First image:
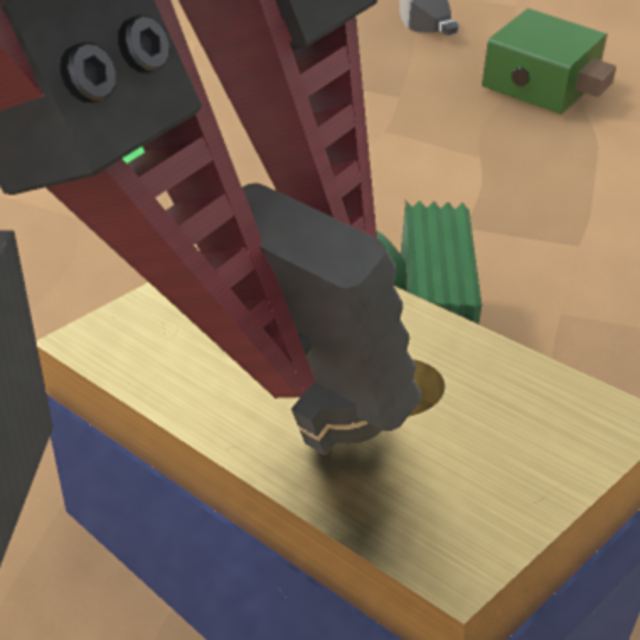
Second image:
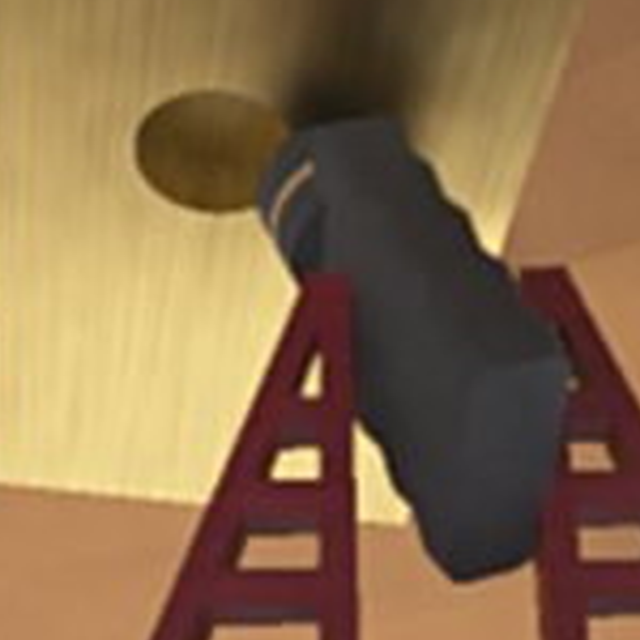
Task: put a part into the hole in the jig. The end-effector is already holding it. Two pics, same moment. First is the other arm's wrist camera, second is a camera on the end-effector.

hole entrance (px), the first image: [395, 386]
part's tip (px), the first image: [352, 405]
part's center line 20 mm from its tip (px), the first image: [328, 327]
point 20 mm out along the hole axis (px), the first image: [390, 275]
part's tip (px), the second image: [324, 184]
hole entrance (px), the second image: [215, 154]
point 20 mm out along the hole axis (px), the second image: [197, 310]
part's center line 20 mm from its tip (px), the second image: [406, 315]
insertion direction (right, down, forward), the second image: [-0.01, -0.66, 0.75]
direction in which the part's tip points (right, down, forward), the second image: [-0.35, -0.53, 0.77]
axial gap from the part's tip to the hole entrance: 3.2 mm
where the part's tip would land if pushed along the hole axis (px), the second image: [325, 161]
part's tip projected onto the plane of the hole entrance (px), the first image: [353, 422]

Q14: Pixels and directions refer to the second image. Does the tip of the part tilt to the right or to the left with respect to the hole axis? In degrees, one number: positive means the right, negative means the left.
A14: -19.4

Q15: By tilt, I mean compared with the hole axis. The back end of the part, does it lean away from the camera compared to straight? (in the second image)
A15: No

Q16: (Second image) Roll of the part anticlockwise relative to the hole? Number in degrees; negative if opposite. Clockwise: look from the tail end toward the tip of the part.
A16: 5.7

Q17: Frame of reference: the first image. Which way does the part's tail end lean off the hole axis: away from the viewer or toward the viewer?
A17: toward

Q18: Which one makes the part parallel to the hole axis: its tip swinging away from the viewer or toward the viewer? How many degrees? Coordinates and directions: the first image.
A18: 20.3° toward
